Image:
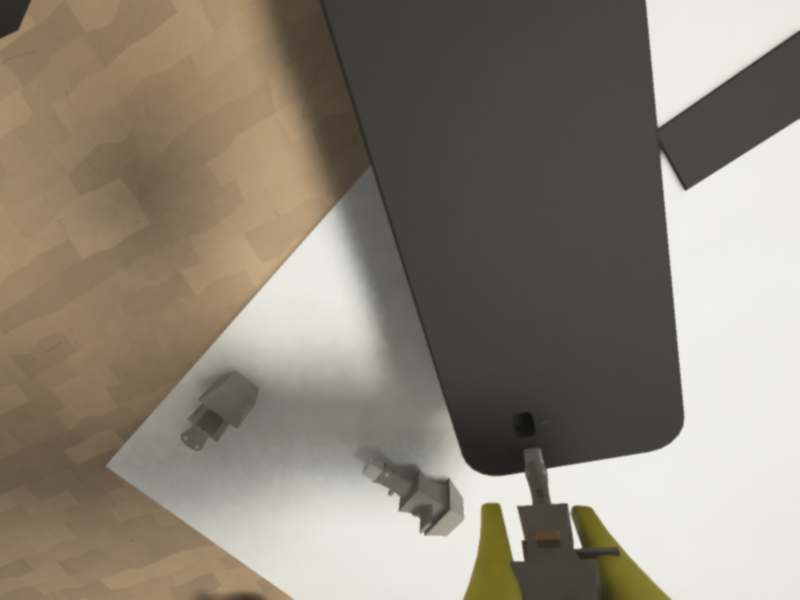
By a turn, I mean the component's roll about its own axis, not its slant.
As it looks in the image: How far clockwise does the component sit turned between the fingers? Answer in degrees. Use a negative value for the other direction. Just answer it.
-15
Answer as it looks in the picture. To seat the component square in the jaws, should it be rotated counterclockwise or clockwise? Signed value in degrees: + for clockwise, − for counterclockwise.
15
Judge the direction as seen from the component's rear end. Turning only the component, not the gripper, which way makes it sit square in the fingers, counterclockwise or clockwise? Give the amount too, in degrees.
clockwise, 15 degrees
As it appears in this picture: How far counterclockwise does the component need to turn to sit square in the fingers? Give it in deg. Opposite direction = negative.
-15
